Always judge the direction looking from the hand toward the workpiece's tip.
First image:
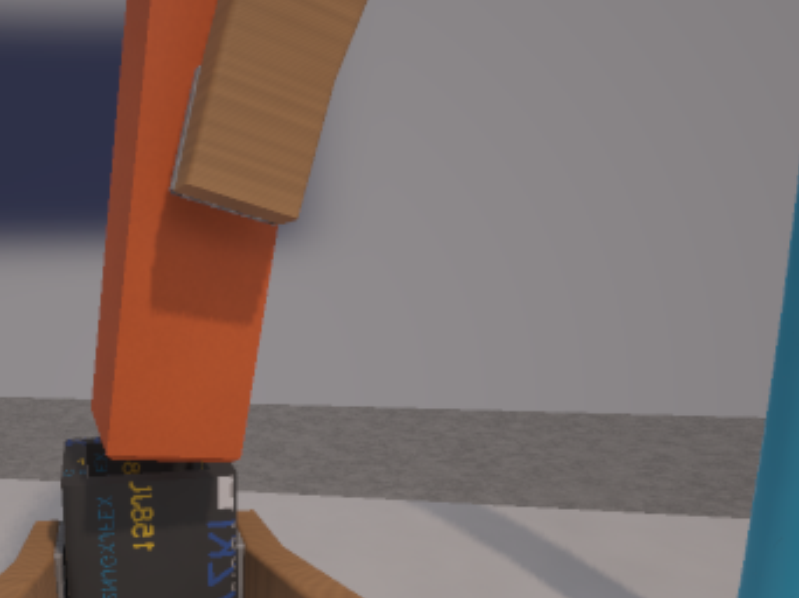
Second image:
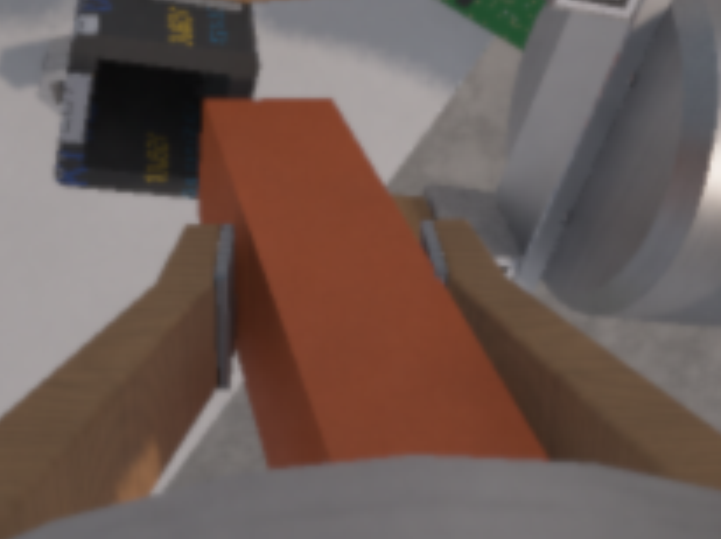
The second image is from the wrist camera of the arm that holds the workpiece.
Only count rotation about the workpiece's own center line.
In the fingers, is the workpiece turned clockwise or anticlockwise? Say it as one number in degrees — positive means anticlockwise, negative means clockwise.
-6
